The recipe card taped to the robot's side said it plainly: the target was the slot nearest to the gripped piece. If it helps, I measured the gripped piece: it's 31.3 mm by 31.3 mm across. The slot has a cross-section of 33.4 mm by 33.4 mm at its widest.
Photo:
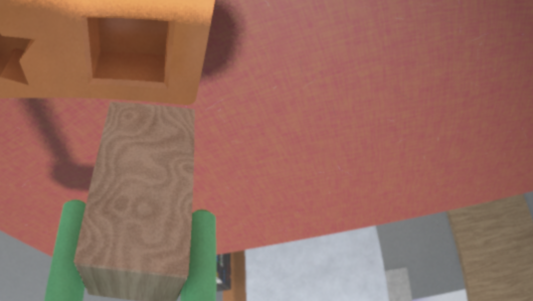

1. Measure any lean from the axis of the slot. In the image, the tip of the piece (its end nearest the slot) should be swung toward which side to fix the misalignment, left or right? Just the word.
left
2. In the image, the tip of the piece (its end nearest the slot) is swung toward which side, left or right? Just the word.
right
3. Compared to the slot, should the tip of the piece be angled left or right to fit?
Left.
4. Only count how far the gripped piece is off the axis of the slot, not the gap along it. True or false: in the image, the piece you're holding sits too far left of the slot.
False
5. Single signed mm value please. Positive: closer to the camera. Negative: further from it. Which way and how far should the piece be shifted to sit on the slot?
16.6
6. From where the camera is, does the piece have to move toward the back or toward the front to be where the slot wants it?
front
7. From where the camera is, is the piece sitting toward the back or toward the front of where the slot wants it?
back
